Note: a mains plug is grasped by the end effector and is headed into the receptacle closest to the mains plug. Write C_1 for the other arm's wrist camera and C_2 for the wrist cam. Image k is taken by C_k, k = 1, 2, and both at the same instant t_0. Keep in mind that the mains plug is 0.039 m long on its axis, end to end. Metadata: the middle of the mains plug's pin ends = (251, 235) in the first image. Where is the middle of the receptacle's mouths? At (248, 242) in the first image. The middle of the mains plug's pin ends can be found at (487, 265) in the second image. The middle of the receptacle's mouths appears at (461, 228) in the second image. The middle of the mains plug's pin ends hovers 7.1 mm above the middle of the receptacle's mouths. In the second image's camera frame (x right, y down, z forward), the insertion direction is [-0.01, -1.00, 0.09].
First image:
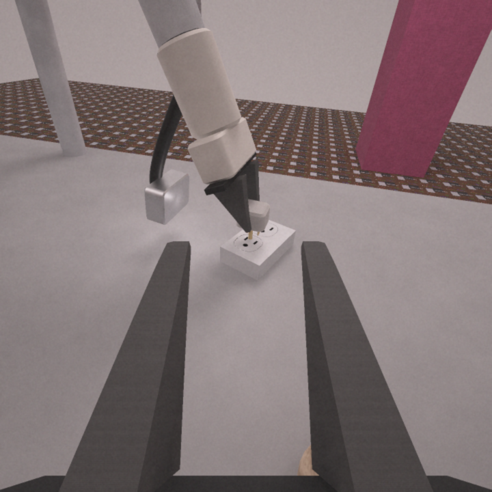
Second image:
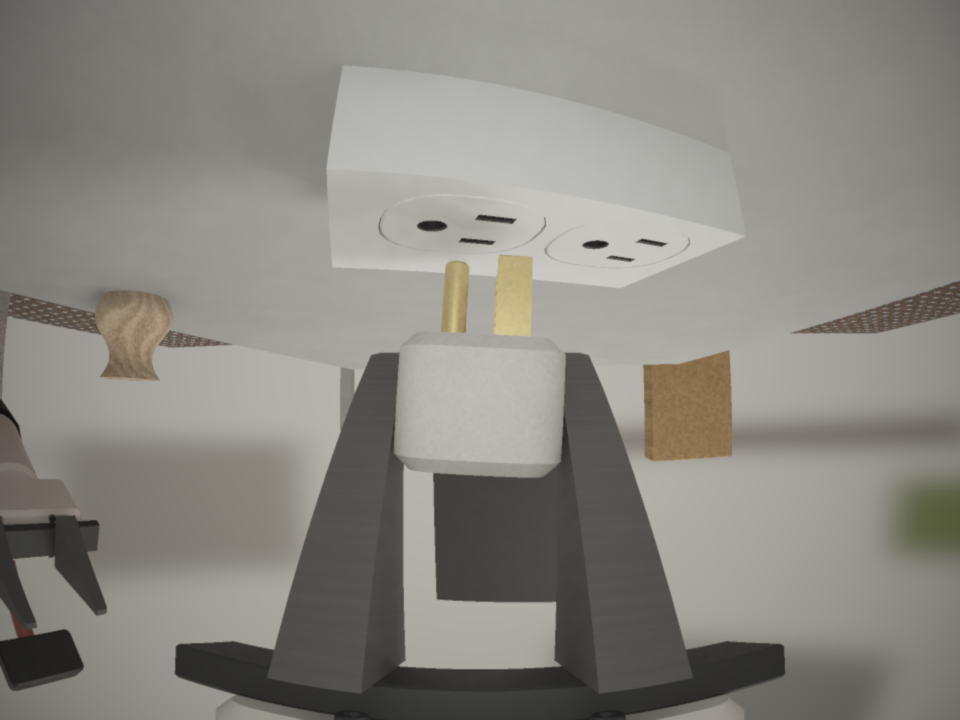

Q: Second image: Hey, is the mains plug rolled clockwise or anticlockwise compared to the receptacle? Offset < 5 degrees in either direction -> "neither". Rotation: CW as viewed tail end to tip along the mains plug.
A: anticlockwise
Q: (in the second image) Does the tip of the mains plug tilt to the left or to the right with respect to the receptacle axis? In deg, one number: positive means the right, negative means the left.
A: 4
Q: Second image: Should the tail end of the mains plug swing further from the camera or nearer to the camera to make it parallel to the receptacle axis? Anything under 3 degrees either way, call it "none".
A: none
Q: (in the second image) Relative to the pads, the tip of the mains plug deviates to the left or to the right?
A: right
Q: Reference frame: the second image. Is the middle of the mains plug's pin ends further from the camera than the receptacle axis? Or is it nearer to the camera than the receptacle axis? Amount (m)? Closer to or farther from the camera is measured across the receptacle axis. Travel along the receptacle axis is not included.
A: further, 0.0020 m
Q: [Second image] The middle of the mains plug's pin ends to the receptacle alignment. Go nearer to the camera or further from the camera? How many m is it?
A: nearer, 0.0020 m
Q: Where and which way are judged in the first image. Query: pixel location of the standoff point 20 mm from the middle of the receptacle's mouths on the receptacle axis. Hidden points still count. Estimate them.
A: (249, 227)
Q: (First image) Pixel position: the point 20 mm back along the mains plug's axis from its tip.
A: (252, 221)
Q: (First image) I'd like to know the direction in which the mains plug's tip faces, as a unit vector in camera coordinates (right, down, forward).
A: [-0.03, 0.77, 0.64]
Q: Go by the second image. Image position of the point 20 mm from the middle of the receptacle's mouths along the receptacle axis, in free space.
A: (461, 327)
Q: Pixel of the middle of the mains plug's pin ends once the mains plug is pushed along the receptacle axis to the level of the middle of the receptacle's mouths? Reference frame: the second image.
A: (486, 232)
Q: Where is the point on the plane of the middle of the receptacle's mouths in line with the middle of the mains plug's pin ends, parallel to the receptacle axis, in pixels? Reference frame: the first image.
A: (251, 240)
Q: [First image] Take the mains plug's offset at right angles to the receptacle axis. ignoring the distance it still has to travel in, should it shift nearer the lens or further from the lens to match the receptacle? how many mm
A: nearer the lens, 4.4 mm
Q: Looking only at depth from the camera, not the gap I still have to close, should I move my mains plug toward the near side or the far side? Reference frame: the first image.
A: Toward the near side.
